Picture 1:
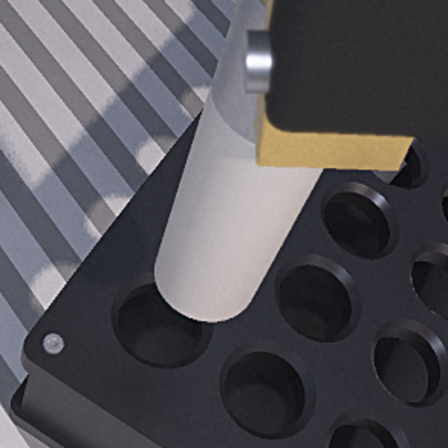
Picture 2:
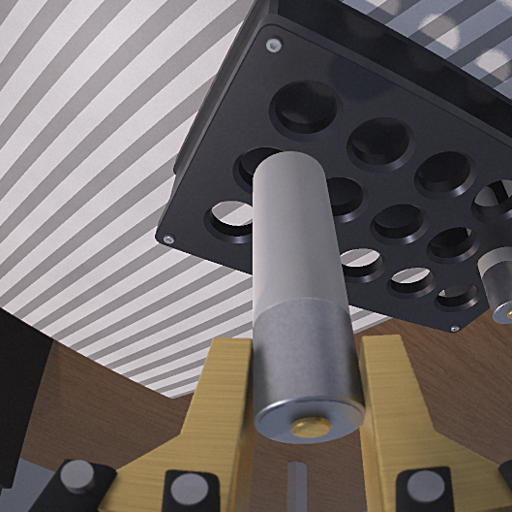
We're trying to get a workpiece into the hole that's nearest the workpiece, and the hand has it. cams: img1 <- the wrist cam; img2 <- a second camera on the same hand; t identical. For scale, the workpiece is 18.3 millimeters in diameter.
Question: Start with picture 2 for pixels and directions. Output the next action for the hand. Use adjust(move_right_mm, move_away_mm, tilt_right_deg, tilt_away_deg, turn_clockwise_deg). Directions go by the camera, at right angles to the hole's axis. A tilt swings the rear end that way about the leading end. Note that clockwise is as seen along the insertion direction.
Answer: adjust(4.8, -0.1, -4, 5, 0)
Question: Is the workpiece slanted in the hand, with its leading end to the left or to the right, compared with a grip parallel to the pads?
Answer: Left
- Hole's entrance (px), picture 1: [162, 319]
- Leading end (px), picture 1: [205, 276]
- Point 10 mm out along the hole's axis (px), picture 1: [175, 299]
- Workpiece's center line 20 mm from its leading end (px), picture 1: [232, 212]
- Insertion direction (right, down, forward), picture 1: [-0.26, 0.34, 0.90]
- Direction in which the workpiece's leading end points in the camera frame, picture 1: [-0.18, 0.41, 0.89]
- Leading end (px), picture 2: [289, 180]
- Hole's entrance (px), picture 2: [306, 112]
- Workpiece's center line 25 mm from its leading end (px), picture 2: [295, 251]
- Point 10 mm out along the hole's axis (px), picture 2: [306, 132]
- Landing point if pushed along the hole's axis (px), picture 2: [290, 112]
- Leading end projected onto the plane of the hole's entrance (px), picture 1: [162, 340]
